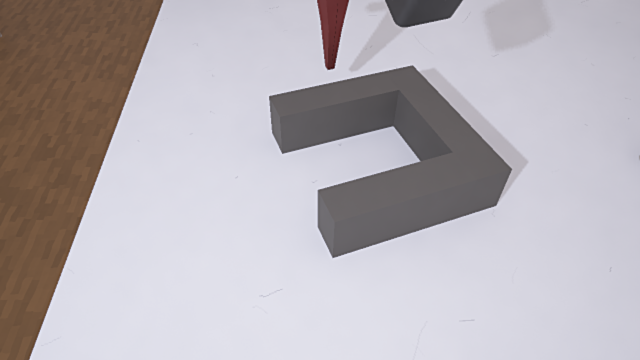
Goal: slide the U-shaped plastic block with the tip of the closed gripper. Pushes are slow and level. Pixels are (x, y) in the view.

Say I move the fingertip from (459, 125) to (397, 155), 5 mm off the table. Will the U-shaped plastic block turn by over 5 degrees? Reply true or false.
false
